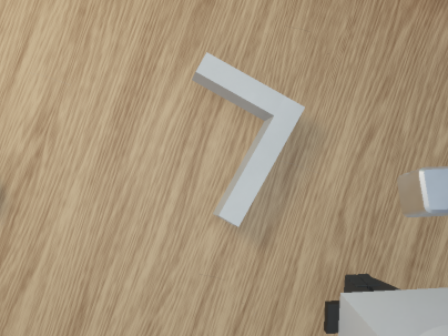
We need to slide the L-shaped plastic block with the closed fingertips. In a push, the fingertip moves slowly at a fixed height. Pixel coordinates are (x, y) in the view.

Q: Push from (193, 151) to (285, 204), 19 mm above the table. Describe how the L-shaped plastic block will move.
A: It slides, and turns counterclockwise by about 40° (seen from above).

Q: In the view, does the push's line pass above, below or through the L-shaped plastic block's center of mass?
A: Below it

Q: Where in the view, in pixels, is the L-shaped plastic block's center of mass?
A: (249, 132)
